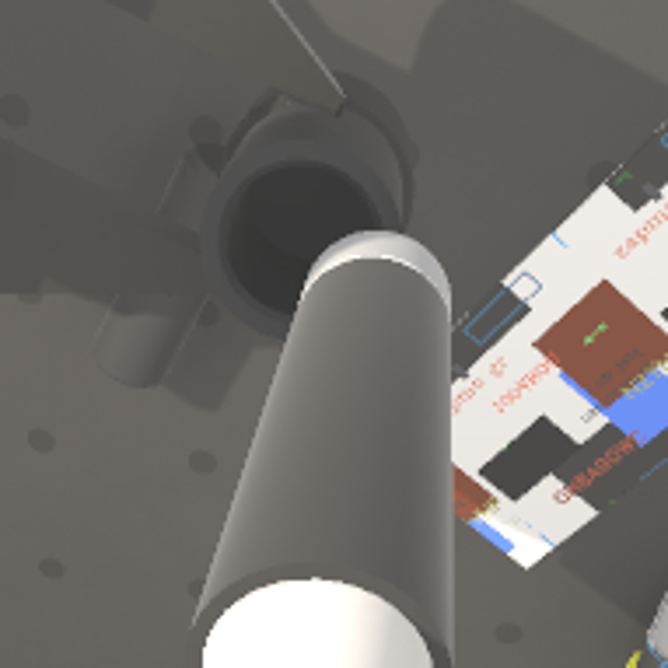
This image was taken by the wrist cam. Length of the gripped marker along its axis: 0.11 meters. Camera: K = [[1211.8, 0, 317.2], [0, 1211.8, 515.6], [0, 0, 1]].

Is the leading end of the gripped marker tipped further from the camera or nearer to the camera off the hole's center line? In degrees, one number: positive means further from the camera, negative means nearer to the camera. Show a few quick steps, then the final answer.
Leading end at (377, 300)
50 mm back along its center line: (343, 512)
If it were straight, that would be at (367, 500)
The difference has a component of 15.7 px further from the camera
At about 11.82 px/mm, that's 15.7 / 11.82 = 1.3 mm
Its back end leans asin(1.3 / 50) = 1° that way, so its leading end points nearer to the camera
So: -1
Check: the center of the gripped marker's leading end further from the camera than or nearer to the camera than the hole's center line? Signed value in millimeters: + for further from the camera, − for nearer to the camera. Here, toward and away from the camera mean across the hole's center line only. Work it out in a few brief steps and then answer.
Leading end at (377, 300), hole at (300, 244)
Gap along the axis ≈ 0.5 mm
Pushed straight in, it lands at (377, 299)
Its miss has a component of 42.5 px further from the camera
Scale that way ≈ 8.81 px/mm
Offset = 42.5 / 8.81 = 4.8 mm
So: 4.8
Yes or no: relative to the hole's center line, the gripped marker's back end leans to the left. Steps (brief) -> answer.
Leading end at (377, 300)
50 mm back along its center line: (343, 512)
If it were straight, that would be at (367, 500)
The difference has a component of 21.7 px to the left
At about 13.23 px/mm, that's 21.7 / 13.23 = 1.6 mm
Its back end leans asin(1.6 / 50) = 2° that way, so its leading end points to the right
So: yes
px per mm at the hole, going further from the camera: 9.0
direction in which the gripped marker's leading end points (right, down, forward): [0.09, -0.48, 0.87]
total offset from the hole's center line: 10.5 mm
